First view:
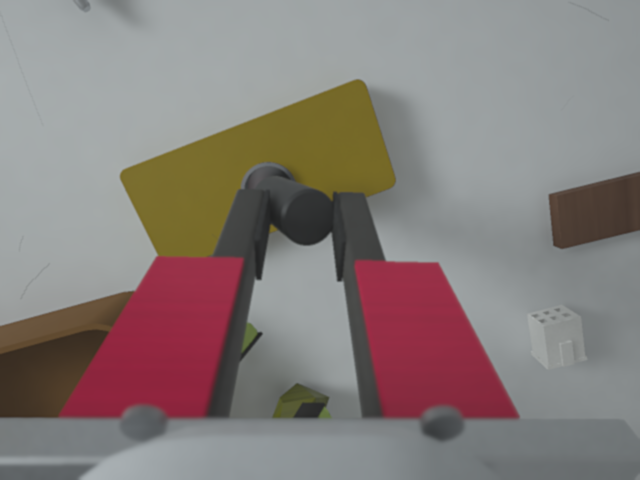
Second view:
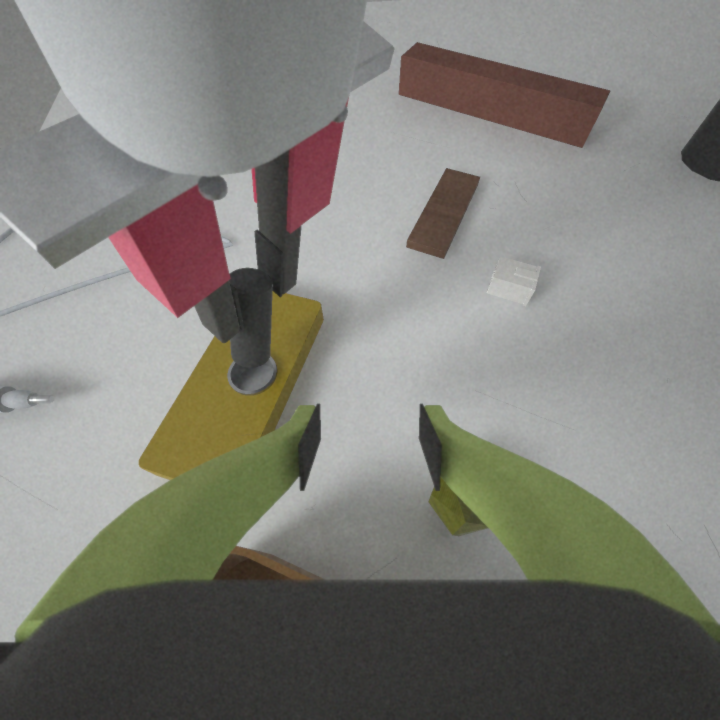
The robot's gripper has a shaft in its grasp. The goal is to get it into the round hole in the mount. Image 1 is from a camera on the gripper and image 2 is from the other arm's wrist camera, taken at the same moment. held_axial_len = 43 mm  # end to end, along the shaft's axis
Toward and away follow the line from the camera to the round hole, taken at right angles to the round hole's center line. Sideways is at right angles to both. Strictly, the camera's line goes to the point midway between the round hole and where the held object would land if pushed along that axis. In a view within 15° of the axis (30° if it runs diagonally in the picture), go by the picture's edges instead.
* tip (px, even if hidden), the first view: (274, 198)
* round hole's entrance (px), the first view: (269, 191)
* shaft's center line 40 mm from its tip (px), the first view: (306, 216)
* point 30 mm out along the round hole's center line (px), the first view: (262, 200)
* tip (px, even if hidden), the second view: (251, 355)
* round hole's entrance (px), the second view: (252, 371)
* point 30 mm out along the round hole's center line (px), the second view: (233, 339)
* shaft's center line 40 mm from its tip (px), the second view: (249, 286)
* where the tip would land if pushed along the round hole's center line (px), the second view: (258, 369)
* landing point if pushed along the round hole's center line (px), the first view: (276, 193)
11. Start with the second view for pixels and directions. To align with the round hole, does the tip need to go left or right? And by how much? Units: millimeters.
left, 3.3 mm
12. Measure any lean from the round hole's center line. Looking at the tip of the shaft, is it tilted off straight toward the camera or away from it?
Toward
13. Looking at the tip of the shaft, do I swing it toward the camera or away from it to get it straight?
Away
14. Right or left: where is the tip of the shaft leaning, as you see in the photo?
left
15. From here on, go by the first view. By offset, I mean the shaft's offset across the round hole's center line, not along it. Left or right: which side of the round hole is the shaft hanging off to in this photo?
right
